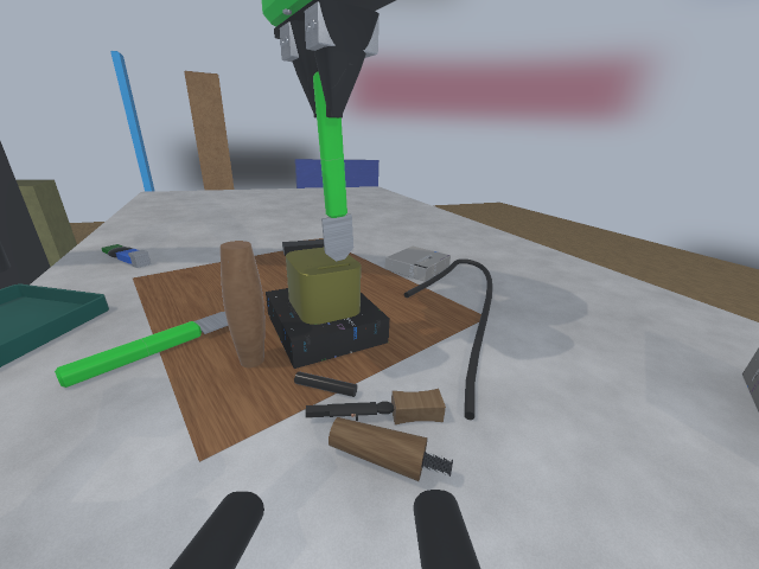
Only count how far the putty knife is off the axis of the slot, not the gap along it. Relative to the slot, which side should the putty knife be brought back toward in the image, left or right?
Left
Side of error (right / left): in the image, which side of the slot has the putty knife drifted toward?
Right
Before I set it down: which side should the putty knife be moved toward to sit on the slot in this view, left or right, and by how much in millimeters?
Left, 4.5 millimeters
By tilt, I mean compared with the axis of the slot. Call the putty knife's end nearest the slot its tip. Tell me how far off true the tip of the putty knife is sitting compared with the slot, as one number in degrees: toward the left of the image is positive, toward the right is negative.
-3.9°
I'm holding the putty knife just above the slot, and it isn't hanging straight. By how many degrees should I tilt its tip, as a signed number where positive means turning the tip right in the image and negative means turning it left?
-3.9°
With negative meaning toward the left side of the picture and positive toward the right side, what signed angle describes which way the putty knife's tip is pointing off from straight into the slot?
+3.9°
